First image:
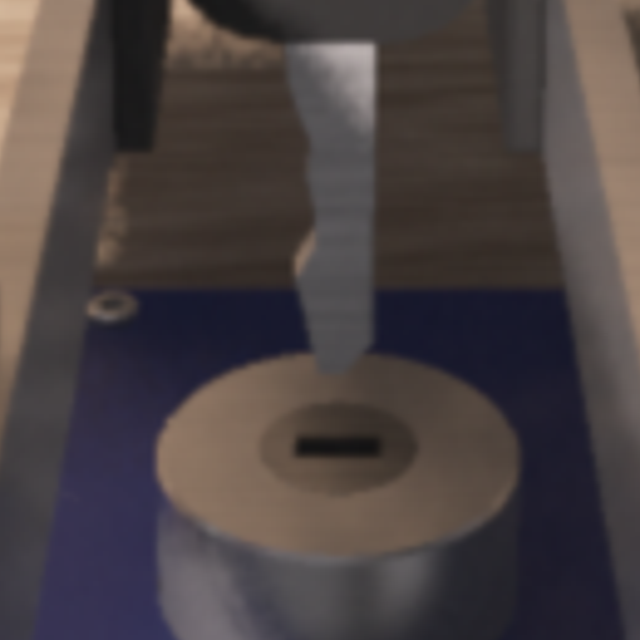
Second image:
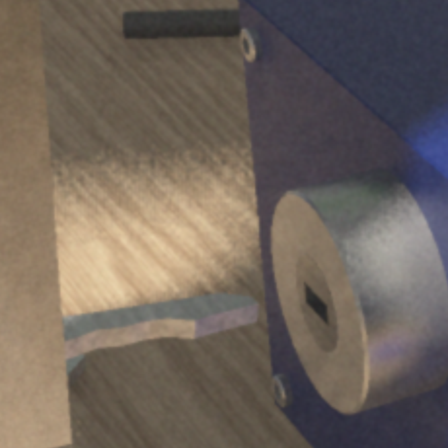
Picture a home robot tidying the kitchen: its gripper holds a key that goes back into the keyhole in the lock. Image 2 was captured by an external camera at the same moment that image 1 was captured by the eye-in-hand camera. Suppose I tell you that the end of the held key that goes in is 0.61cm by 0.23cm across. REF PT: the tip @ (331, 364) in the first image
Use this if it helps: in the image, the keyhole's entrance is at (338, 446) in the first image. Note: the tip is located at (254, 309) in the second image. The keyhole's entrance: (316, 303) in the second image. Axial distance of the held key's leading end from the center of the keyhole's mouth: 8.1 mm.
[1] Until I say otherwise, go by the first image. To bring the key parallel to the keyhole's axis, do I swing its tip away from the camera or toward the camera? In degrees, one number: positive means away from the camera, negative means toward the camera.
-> -8
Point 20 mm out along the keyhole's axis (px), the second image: (159, 348)
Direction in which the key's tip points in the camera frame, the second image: [0.90, -0.14, 0.42]
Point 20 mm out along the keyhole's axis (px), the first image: (338, 205)
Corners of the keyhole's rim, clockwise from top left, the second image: (304, 281), (327, 305), (329, 326), (306, 302)
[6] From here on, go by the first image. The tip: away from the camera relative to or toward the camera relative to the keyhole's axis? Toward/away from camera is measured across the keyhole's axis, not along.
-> Toward
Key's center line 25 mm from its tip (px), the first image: (329, 74)
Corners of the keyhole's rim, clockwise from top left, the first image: (294, 435), (381, 435), (382, 458), (293, 458)
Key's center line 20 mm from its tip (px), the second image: (93, 334)
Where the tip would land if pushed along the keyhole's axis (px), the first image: (331, 461)
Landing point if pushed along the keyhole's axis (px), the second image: (317, 291)
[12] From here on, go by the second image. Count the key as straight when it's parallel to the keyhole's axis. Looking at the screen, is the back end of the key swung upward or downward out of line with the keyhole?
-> upward
